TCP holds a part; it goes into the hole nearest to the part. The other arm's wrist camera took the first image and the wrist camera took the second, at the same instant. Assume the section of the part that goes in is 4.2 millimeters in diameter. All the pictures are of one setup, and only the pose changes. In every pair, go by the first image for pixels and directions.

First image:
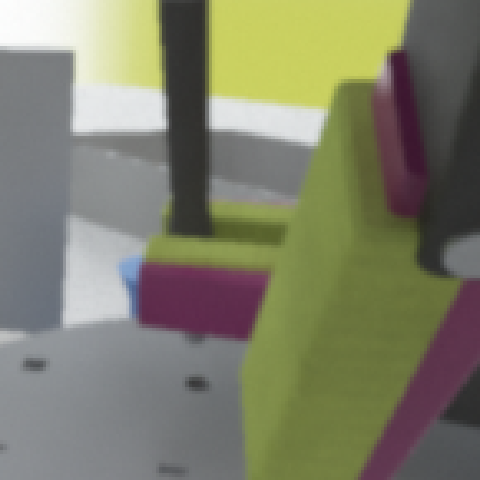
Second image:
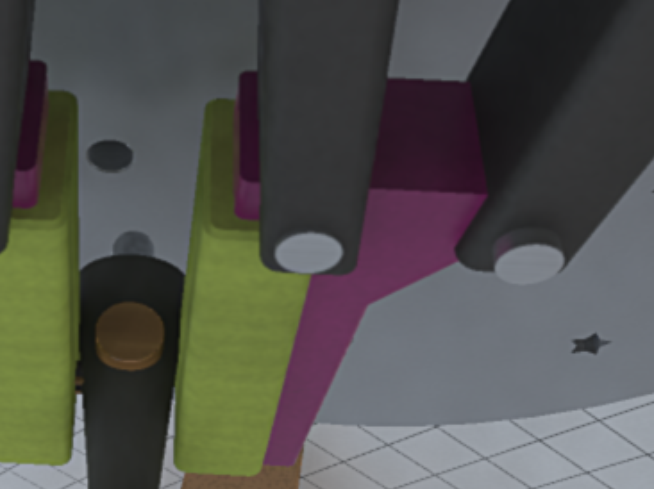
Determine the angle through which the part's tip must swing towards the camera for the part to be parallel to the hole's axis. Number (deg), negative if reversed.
0
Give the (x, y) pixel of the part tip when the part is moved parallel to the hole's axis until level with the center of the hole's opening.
(192, 390)

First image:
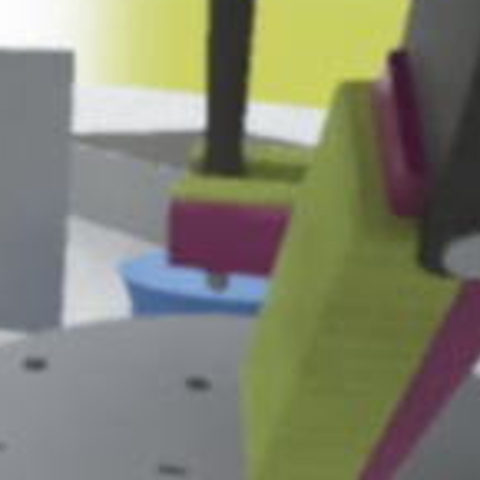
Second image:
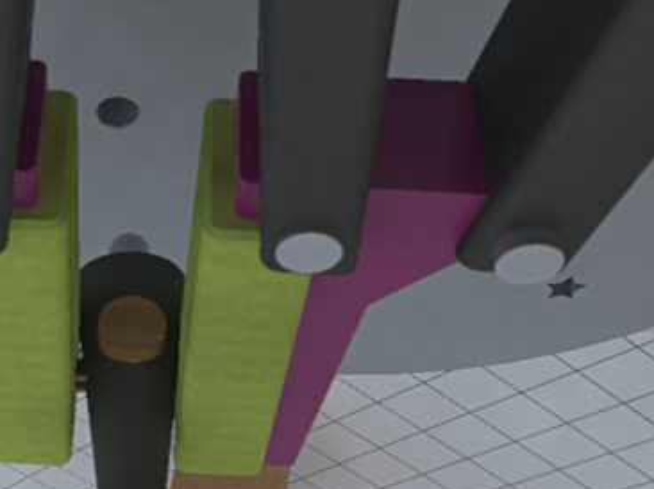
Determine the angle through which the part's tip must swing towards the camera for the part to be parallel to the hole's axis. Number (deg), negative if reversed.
2
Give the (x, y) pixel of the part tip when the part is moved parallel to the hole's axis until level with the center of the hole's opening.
(211, 389)
